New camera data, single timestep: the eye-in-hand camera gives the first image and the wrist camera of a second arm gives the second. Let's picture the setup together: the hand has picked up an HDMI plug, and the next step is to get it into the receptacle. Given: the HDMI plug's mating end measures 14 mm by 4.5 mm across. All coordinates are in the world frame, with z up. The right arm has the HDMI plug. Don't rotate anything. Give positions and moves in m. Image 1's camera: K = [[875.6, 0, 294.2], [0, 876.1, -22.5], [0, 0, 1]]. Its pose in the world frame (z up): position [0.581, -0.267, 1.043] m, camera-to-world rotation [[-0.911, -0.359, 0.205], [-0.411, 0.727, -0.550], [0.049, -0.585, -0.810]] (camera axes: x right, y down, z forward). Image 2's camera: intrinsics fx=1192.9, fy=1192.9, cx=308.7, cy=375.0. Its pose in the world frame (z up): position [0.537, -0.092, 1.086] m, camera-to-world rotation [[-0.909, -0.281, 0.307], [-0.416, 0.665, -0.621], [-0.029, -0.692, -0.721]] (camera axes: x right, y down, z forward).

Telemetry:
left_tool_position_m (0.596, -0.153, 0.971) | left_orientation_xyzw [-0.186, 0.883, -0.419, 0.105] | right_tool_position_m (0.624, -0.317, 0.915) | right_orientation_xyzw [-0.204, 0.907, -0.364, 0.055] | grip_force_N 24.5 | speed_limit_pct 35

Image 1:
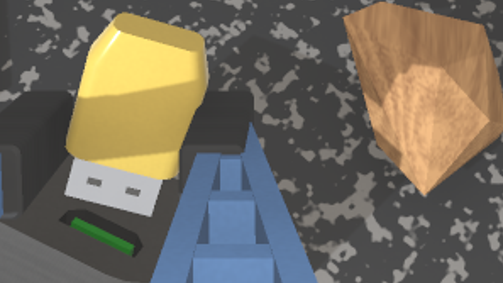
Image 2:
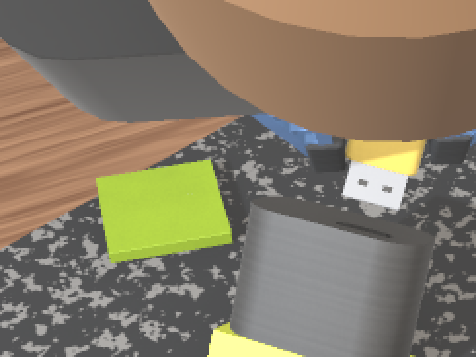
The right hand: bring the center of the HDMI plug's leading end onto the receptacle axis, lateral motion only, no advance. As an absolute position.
(0.624, -0.317, 0.915)

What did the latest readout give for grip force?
24.5 N

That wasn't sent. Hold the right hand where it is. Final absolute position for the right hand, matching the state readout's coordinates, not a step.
(0.624, -0.317, 0.915)
